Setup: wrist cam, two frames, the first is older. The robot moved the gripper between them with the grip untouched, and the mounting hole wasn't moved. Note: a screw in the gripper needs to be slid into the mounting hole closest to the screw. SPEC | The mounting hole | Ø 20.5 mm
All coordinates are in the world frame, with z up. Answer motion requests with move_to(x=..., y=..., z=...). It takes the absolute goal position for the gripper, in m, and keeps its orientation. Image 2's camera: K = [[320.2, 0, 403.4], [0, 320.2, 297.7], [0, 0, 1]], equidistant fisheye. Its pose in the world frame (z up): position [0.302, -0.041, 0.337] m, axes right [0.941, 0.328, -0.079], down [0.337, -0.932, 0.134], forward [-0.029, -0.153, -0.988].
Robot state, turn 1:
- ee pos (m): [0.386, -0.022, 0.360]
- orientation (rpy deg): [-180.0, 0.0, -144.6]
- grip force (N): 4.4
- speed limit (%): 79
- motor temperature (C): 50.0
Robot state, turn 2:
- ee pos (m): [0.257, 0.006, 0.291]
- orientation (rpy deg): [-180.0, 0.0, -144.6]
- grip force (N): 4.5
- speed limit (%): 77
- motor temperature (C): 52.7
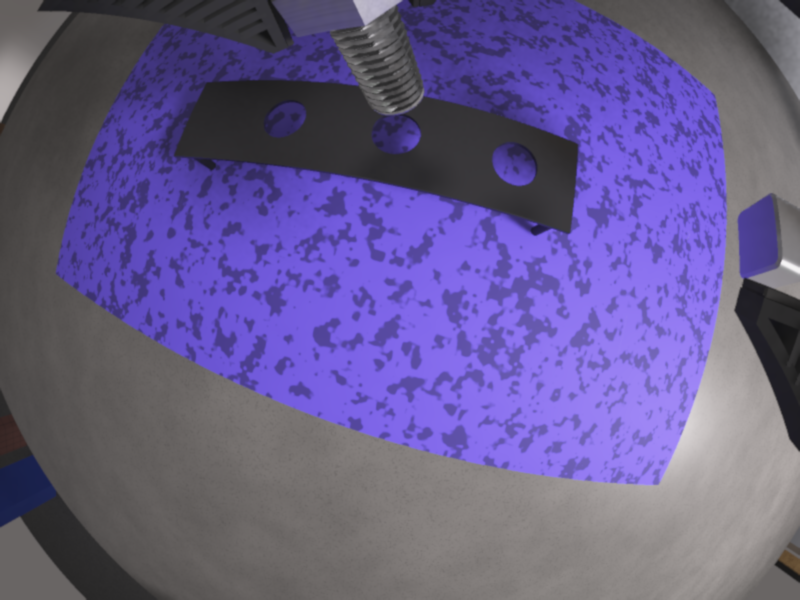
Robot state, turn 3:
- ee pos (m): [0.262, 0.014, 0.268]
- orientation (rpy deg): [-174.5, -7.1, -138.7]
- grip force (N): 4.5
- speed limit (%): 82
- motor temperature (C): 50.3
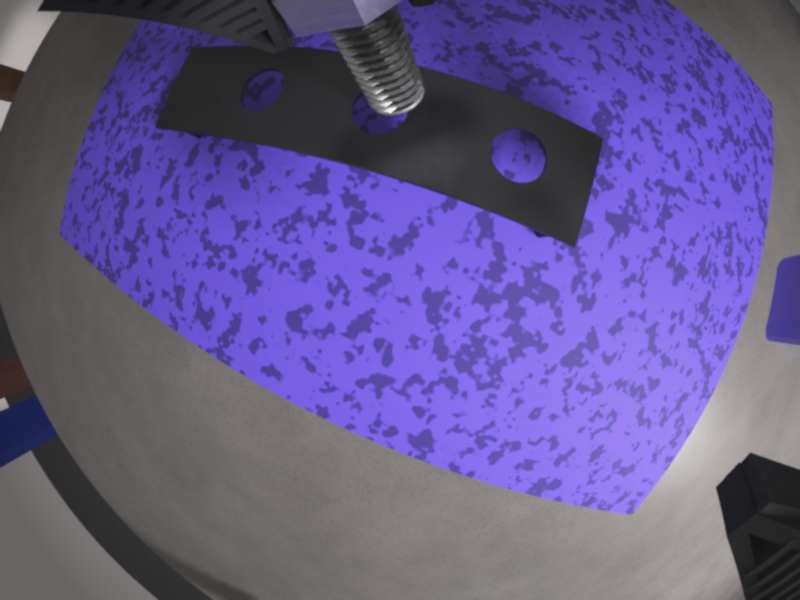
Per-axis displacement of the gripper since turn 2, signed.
[0.005, 0.008, -0.023]
